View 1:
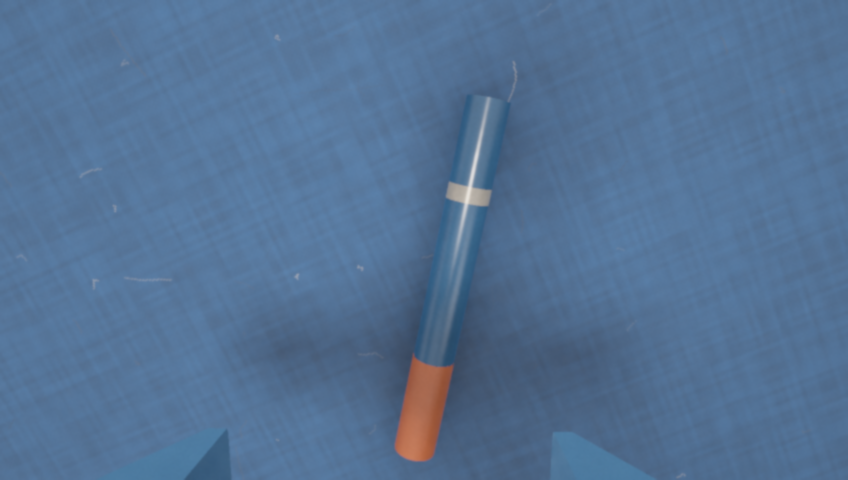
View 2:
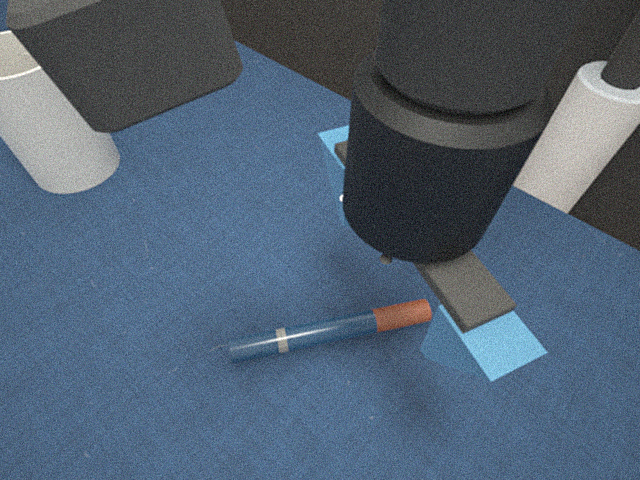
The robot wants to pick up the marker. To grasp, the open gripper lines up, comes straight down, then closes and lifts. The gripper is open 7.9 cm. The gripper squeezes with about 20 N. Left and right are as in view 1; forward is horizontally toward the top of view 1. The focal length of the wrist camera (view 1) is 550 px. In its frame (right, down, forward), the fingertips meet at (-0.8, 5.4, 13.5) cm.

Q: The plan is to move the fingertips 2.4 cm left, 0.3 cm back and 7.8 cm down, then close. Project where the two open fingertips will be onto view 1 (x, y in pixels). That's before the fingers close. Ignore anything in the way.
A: (240, 346) and (444, 348)

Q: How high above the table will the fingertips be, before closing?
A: 1.0 cm

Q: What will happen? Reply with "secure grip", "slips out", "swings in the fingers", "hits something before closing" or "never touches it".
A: hits something before closing

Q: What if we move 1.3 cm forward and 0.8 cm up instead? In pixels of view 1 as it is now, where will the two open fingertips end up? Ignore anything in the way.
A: (212, 426) and (561, 430)
